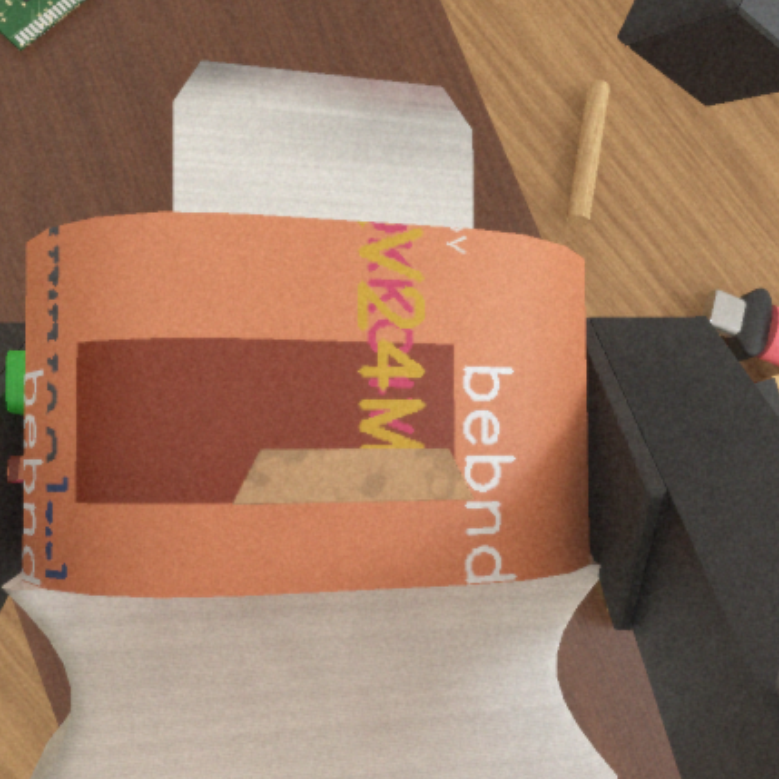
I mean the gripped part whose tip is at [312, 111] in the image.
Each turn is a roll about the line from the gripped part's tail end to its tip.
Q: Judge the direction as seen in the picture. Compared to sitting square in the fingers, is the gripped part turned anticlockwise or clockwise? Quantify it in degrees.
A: clockwise, 14 degrees
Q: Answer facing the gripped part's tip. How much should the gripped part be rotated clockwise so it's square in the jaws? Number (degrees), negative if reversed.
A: 14
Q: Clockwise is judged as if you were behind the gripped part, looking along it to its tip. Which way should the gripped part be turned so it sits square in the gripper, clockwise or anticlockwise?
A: anticlockwise
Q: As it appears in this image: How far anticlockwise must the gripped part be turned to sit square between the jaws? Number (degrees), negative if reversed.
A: 14
